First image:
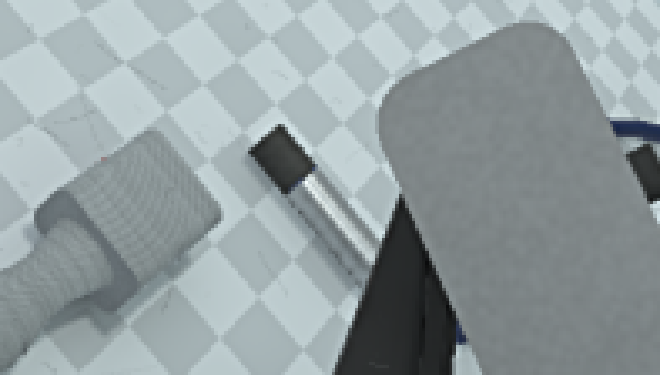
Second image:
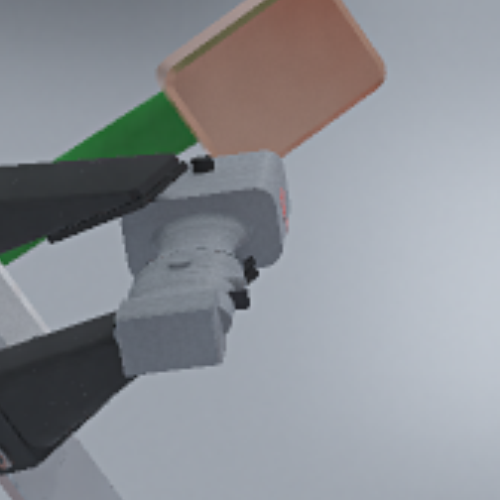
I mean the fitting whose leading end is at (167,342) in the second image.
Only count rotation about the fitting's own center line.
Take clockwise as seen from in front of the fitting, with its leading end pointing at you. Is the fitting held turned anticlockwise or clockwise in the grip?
Clockwise

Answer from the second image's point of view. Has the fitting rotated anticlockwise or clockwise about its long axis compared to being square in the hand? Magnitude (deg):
Clockwise, 26°

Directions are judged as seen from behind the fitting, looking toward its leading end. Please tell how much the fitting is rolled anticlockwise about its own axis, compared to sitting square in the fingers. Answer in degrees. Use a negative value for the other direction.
26
